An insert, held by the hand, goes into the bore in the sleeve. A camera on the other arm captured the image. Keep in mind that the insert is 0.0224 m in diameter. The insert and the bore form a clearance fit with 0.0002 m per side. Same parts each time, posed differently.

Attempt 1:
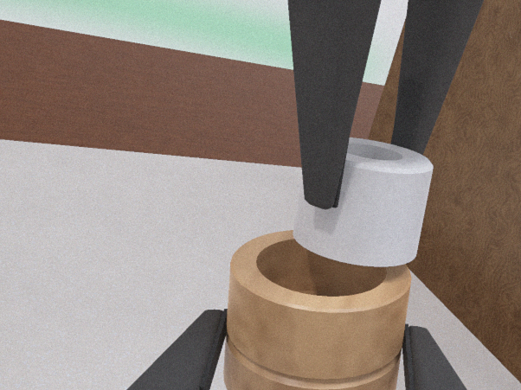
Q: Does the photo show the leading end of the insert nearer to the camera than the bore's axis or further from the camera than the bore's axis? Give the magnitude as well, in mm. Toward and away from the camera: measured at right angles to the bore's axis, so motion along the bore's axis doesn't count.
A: 4.0 mm further
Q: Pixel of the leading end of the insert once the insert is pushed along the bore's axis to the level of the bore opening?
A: (352, 258)
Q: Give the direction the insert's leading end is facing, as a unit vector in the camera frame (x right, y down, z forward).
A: [-0.16, 0.97, 0.20]

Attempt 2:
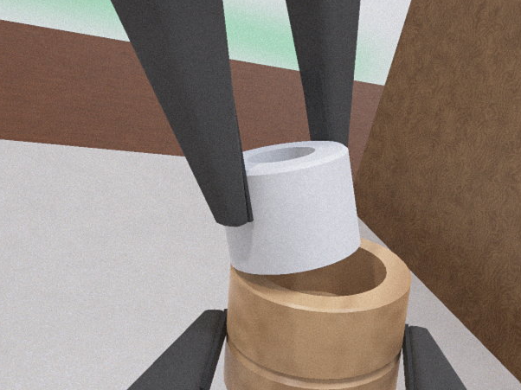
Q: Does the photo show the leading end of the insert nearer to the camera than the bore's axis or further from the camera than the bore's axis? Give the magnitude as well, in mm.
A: 1.9 mm nearer
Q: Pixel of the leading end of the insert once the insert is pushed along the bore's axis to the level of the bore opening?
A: (294, 266)
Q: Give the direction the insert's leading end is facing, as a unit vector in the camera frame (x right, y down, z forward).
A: [0.13, 0.98, 0.17]

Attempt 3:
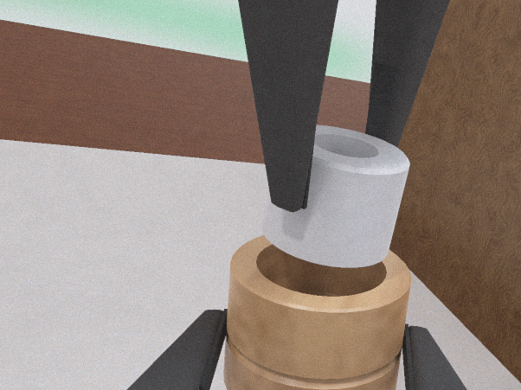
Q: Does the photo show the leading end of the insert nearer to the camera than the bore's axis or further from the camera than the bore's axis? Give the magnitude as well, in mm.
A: 0.1 mm further
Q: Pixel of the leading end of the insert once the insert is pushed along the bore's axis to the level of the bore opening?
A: (322, 264)
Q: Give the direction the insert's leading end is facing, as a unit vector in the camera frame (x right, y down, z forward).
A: [-0.20, 0.94, 0.28]

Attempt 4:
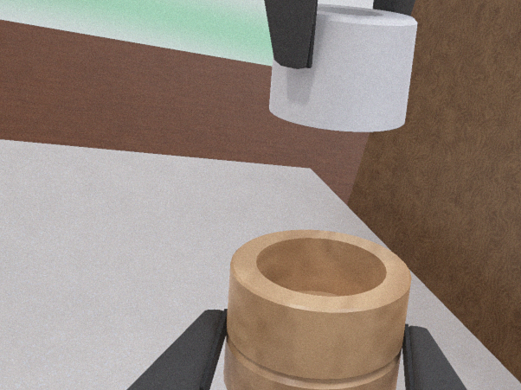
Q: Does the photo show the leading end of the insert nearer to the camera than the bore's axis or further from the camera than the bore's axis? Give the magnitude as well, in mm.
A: 0.0 mm
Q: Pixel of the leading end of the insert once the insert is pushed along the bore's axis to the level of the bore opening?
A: (321, 264)
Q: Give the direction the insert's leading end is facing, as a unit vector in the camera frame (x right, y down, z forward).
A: [-0.10, 0.96, 0.26]

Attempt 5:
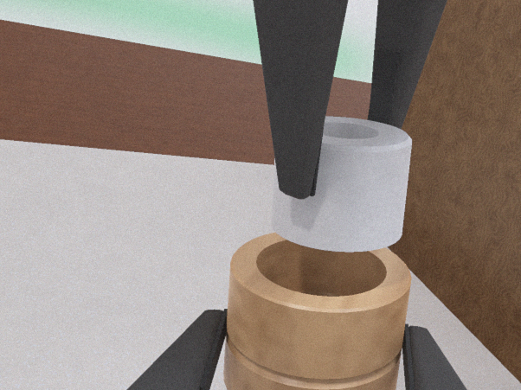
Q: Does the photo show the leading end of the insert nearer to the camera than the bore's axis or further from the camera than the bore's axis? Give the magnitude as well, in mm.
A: 1.4 mm nearer
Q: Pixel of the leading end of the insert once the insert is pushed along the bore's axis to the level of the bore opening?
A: (331, 269)
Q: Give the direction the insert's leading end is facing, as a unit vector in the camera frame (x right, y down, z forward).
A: [-0.08, 0.97, 0.24]

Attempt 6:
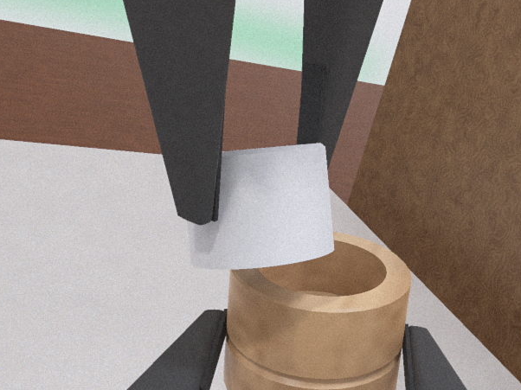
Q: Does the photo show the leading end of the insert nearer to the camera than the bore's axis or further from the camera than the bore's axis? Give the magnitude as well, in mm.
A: 11.2 mm nearer
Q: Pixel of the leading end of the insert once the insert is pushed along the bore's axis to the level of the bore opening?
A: (260, 290)
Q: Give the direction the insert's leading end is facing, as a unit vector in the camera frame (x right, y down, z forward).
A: [0.09, 1.00, 0.00]

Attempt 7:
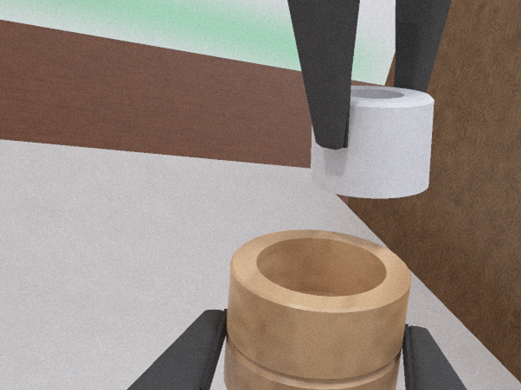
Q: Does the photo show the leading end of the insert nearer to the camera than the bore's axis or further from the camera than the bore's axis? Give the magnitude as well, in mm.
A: 14.1 mm further
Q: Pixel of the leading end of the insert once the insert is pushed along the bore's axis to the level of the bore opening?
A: (362, 237)
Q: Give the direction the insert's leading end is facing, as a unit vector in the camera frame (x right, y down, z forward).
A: [-0.03, 0.98, 0.21]

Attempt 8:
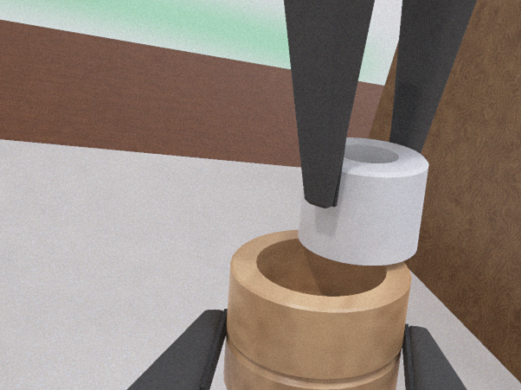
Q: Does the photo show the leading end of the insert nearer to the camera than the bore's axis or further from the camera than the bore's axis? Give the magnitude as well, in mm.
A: 9.3 mm further
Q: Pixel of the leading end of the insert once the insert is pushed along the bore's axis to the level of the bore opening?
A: (356, 246)
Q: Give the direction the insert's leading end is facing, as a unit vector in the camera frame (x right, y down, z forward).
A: [-0.10, 0.96, 0.26]
